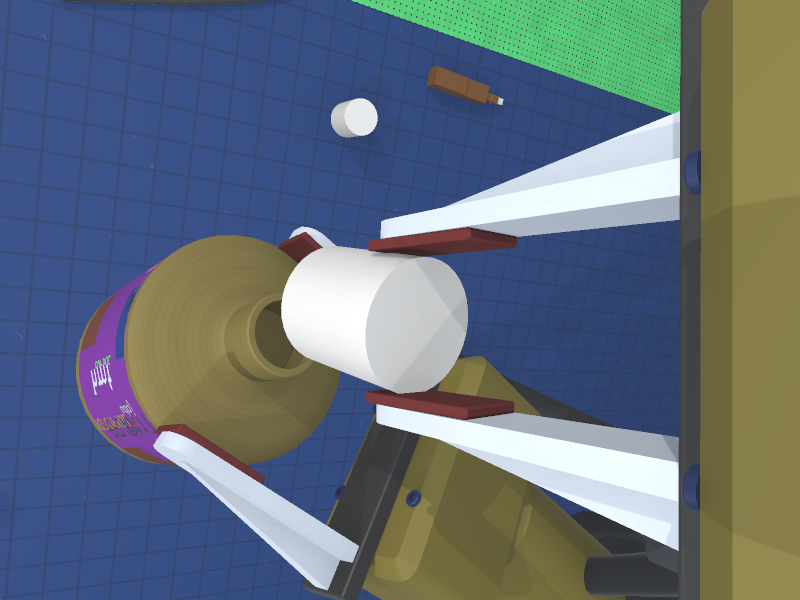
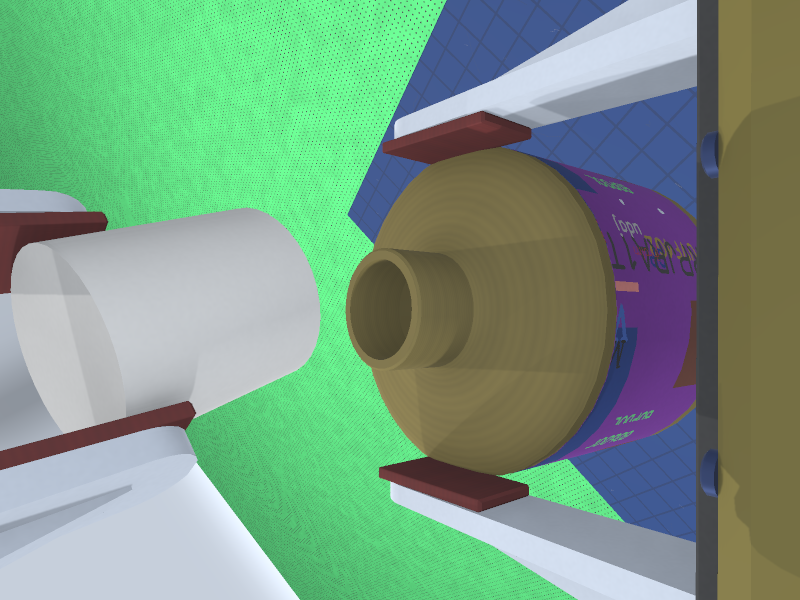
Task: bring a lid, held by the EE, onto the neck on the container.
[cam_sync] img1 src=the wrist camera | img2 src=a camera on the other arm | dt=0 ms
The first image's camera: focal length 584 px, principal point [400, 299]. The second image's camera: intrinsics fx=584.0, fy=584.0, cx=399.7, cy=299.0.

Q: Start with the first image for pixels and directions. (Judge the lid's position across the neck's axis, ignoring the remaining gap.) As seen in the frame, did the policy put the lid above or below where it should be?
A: Above

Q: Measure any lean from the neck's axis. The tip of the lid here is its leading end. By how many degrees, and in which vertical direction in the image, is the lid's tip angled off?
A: 19° up

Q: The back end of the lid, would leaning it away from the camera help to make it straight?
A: Yes
